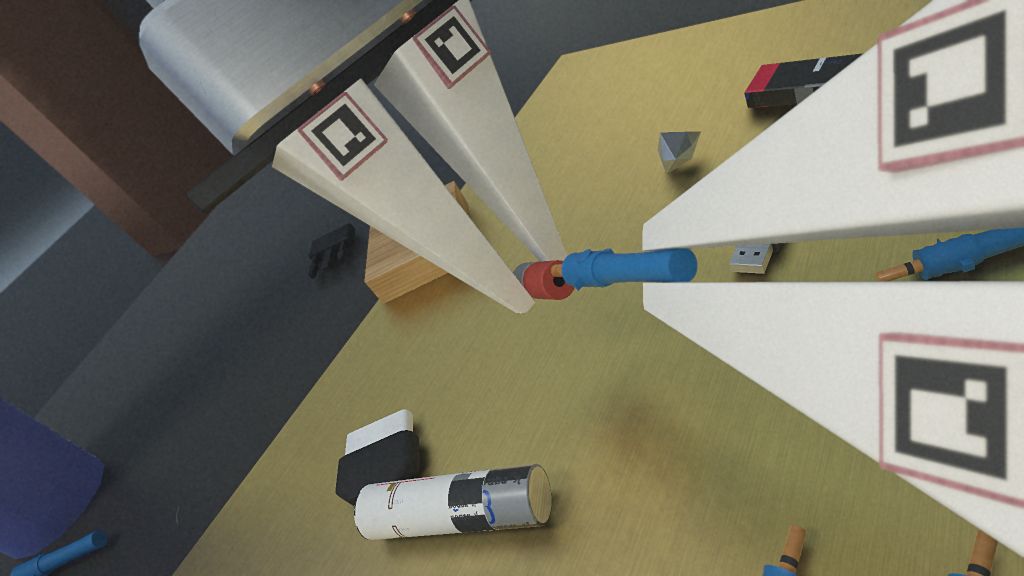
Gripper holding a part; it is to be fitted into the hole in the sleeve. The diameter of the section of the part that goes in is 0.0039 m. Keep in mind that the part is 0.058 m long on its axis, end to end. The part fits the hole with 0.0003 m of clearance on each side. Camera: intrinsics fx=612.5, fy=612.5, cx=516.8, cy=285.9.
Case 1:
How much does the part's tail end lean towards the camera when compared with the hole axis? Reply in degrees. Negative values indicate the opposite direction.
0
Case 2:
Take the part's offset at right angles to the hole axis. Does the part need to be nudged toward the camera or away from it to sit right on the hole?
Away from it
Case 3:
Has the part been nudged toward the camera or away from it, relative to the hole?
Toward it
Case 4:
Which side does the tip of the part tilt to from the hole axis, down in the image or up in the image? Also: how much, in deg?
0°
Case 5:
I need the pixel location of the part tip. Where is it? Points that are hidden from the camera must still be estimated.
[556, 270]
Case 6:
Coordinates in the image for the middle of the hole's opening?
[559, 280]
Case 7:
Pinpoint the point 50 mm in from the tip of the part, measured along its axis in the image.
[658, 266]
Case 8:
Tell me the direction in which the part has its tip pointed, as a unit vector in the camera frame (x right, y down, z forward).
[-0.42, 0.00, 0.91]
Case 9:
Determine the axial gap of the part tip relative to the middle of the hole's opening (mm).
2.7 mm
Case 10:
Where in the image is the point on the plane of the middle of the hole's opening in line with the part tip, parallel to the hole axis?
[552, 270]
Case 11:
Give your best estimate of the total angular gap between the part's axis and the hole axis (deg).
0°
